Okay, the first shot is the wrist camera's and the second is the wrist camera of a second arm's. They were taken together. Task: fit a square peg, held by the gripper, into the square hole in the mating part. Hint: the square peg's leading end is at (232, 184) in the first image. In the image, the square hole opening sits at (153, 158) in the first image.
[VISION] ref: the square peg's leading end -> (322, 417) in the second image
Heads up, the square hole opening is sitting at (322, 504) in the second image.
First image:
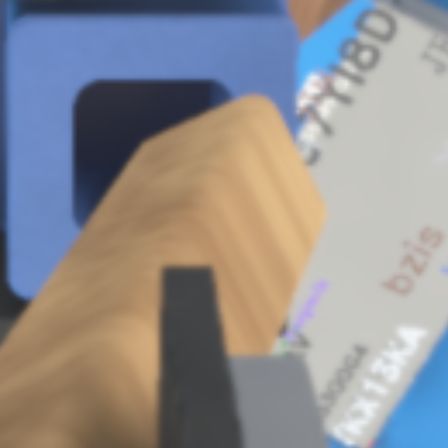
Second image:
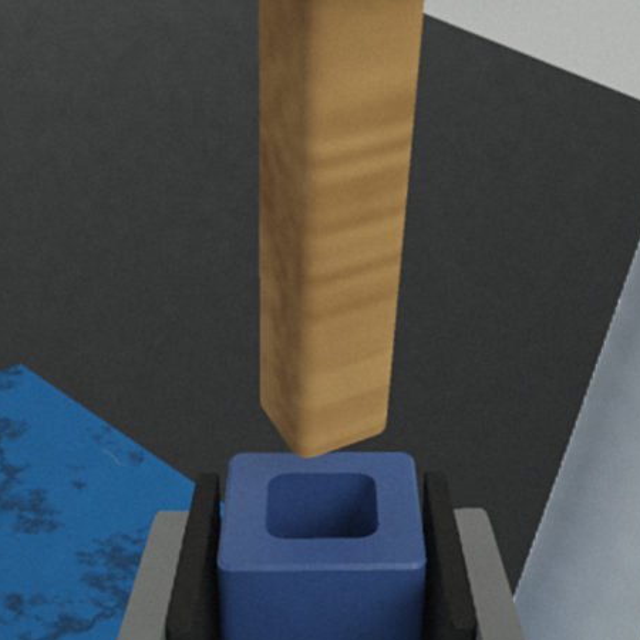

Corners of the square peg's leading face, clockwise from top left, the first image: (143, 152), (262, 97), (322, 217), (203, 270)
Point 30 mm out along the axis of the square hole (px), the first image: (186, 287)
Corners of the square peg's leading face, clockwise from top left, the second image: (263, 402), (340, 377), (381, 431), (302, 460)
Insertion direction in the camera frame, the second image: [-0.02, 0.89, 0.46]
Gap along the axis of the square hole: 6.8 mm
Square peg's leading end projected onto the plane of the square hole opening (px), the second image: (322, 477)
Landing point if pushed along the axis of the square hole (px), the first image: (223, 159)
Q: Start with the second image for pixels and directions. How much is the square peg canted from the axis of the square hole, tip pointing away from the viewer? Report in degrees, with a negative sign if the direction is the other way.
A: 13
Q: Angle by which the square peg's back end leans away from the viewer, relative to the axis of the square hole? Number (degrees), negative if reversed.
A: -13
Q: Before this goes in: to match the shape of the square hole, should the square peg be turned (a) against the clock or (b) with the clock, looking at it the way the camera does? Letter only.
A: b
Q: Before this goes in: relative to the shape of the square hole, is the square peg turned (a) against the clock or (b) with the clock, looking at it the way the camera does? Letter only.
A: a
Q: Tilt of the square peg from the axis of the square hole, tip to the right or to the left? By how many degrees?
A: Left, 2 deg
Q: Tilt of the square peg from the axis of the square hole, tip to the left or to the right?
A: Left
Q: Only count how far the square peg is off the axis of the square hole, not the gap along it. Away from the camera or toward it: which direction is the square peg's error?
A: Away from the camera.
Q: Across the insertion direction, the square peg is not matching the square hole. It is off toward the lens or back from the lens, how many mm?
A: Back from the lens, 4.4 mm.
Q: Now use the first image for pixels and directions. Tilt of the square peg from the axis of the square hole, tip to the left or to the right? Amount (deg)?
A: Right, 13 deg
